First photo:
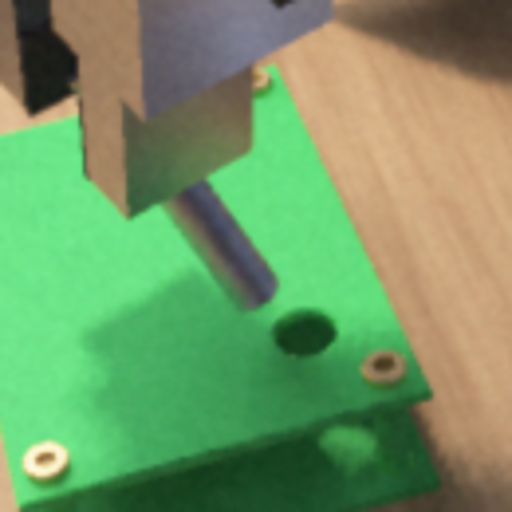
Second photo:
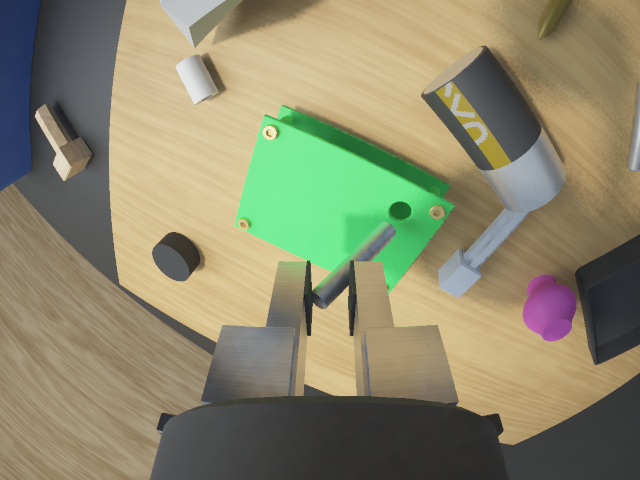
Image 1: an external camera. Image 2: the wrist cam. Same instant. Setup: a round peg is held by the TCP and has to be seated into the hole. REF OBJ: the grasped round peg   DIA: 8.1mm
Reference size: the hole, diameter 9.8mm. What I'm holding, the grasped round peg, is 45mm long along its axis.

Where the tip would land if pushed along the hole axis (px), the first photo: (266, 332)
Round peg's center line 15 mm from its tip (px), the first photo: (205, 222)
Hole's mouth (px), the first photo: (305, 331)
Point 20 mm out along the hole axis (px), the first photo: (291, 233)
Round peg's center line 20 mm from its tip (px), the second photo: (360, 258)
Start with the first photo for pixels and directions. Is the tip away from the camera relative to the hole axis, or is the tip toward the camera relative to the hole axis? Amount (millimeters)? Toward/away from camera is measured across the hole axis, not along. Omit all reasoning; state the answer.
Away, 1.2 mm
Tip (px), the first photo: (261, 298)
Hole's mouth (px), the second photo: (400, 212)
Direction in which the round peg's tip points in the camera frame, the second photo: [0.65, -0.58, 0.49]
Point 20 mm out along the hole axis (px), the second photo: (398, 238)
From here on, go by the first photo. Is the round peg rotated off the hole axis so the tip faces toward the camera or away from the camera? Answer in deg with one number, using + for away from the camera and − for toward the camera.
-19.3
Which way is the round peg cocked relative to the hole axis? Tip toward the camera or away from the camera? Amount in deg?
Toward, 19.3 degrees
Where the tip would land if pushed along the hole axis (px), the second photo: (390, 219)
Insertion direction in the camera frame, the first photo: [0.11, 0.75, 0.66]
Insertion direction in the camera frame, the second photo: [0.22, -0.55, 0.81]
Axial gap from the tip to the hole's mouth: 7.1 mm
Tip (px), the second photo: (389, 228)
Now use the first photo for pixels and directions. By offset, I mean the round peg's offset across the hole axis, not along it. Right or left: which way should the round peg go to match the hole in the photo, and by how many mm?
Right, 5.9 mm
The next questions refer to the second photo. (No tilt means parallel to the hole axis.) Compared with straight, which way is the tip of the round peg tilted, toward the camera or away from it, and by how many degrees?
Toward the camera, 13.0°
